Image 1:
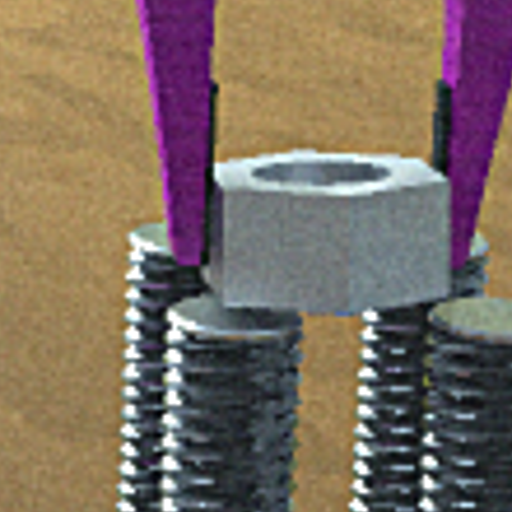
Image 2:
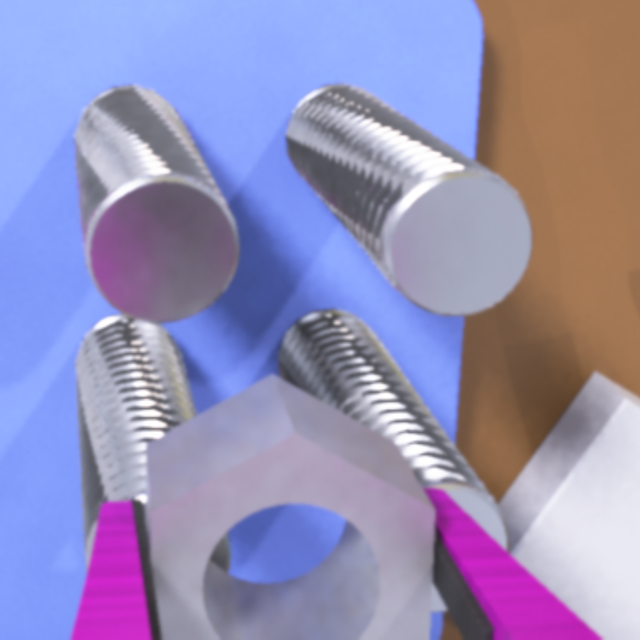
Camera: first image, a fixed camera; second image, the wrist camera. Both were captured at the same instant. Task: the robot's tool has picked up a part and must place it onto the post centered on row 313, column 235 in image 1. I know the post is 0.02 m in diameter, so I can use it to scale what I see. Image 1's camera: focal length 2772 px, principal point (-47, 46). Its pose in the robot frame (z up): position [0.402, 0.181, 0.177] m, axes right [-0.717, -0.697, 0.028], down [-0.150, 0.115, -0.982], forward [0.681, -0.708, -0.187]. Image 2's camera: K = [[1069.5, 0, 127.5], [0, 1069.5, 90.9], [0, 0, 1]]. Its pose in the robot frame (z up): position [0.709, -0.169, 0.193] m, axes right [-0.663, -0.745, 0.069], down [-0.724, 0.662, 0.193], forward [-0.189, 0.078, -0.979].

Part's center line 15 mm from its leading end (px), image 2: (288, 577)
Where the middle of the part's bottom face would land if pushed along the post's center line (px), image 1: (322, 298)
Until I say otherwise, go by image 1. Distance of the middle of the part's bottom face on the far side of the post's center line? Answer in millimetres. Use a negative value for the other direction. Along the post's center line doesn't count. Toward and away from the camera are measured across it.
11
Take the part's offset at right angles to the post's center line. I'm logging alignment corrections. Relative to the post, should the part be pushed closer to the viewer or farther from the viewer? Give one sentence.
It should be pushed closer to the viewer.
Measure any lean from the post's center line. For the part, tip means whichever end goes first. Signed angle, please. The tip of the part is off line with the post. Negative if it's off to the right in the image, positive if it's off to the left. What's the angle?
-3°
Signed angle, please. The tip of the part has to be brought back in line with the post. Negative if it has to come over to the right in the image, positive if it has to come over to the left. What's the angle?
3°
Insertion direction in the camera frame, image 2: [-0.07, -0.19, 0.98]
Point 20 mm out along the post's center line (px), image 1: (242, 175)
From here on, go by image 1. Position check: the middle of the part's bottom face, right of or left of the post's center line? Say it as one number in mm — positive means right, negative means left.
12
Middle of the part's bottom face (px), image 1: (323, 288)
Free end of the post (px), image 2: (159, 562)
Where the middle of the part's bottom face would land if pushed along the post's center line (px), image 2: (266, 503)
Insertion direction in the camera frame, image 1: [-0.03, 0.98, 0.19]
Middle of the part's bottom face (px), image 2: (268, 509)
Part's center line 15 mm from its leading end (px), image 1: (322, 186)
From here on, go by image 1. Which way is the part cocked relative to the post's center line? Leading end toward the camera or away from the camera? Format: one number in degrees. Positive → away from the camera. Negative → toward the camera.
-3
